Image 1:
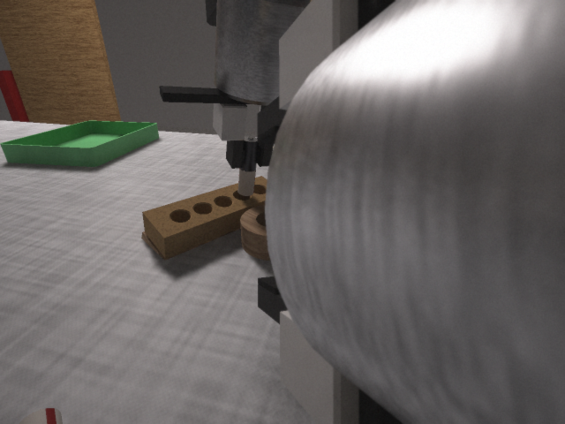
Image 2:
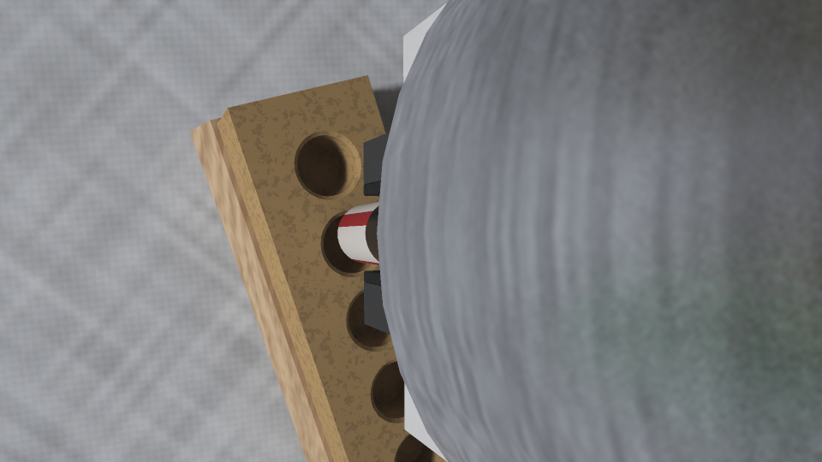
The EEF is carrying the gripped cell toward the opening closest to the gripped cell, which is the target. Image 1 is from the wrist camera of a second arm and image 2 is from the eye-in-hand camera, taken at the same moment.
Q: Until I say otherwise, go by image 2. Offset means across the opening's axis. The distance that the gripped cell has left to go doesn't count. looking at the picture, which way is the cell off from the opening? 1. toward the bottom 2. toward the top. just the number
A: 2

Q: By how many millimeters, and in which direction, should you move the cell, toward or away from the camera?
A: 2 mm toward the camera

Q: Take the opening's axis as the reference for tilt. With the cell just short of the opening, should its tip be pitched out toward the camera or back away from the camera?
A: Out toward the camera

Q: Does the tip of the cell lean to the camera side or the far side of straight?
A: It leans to the far side, by 4°.

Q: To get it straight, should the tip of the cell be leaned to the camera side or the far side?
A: Lean it 4° to the camera side.
